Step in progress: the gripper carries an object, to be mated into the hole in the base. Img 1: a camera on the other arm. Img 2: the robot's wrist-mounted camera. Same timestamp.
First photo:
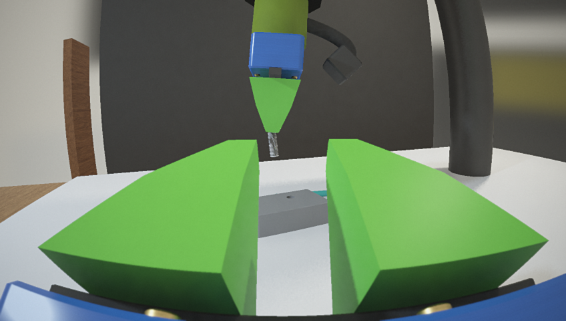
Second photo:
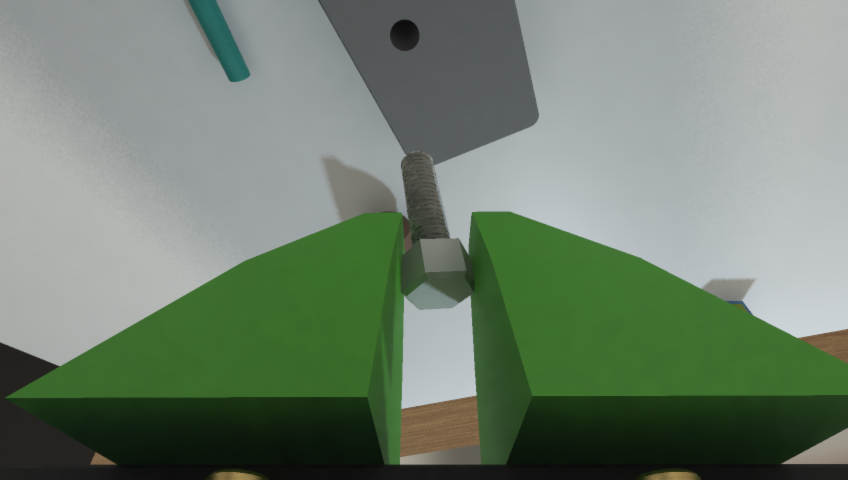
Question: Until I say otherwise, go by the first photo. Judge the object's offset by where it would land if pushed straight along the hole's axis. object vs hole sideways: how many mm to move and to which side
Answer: 14.0 mm, right

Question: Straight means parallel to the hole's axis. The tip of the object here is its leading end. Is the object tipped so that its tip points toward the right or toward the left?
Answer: Its tip points toward the right.

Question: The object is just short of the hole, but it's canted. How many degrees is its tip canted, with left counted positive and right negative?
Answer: -4°

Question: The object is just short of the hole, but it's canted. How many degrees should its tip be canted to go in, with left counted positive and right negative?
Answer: +4°

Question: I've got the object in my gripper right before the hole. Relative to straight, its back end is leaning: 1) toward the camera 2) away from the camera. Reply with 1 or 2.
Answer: 1

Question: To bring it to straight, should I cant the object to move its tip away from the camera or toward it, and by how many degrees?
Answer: Tip toward the camera, 3°
